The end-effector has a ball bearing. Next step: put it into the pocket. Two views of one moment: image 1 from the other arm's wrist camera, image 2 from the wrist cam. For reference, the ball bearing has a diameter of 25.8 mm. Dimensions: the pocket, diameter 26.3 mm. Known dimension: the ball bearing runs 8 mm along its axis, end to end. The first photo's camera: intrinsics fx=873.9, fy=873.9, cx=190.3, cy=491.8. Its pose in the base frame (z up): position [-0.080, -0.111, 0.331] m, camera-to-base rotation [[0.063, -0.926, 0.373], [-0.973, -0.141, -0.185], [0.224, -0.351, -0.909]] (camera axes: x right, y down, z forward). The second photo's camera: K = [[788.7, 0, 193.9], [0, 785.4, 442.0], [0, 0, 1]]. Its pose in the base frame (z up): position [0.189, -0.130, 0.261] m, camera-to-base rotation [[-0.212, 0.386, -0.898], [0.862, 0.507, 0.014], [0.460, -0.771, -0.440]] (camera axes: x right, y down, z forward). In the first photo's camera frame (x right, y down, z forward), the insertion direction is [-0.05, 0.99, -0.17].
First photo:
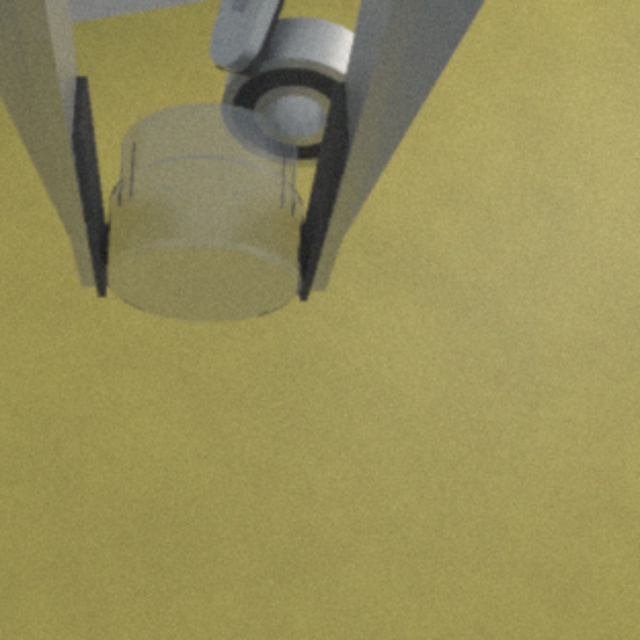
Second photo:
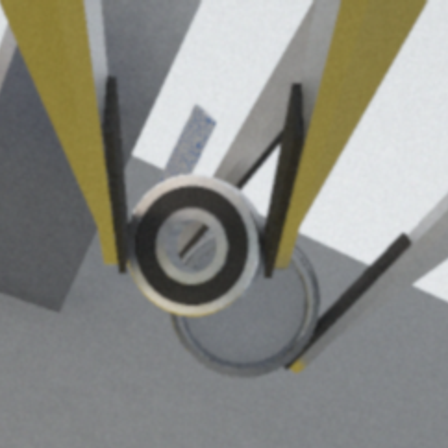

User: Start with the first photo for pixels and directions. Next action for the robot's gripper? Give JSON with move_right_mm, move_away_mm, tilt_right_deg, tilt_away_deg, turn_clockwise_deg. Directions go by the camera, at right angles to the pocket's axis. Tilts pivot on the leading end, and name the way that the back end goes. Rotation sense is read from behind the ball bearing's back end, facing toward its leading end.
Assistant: {"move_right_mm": -14.6, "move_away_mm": 2.6, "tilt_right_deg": -8, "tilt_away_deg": -7, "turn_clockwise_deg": 0}
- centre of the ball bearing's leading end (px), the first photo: (296, 116)
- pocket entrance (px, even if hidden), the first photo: (208, 155)
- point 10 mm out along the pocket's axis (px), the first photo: (211, 102)
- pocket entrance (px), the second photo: (244, 306)
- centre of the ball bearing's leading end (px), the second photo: (201, 246)
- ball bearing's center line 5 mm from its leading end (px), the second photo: (195, 246)
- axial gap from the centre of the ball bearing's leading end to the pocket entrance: 5.9 mm
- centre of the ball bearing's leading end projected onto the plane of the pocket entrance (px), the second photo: (202, 246)
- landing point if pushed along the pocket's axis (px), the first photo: (295, 148)
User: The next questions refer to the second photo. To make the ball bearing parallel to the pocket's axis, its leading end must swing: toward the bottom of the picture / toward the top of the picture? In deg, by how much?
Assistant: 0°
